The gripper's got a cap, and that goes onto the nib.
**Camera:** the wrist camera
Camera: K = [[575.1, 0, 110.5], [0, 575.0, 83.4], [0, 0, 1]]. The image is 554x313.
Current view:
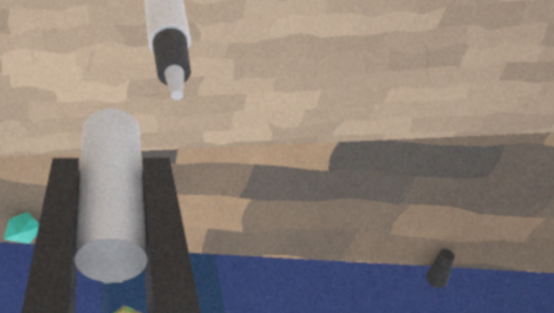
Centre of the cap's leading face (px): (111, 129)
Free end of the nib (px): (177, 95)
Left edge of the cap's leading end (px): (82, 131)
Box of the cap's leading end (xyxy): [82, 108, 139, 150]
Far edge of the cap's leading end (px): (113, 150)
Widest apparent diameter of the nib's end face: 12 px
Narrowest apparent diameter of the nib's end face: 9 px
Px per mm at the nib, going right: 3.4
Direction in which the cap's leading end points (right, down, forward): [0.00, -0.61, 0.79]
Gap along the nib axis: 17.3 mm
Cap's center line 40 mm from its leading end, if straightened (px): (111, 254)
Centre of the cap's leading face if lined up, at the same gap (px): (183, 134)
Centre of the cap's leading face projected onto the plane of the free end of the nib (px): (111, 90)

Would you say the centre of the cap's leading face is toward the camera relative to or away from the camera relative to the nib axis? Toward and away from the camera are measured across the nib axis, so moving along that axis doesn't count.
Toward

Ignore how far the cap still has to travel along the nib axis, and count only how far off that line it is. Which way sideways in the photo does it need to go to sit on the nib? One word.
right

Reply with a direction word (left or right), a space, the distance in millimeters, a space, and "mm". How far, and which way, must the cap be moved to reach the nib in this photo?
right 19.4 mm
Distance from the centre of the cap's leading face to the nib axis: 19.8 mm
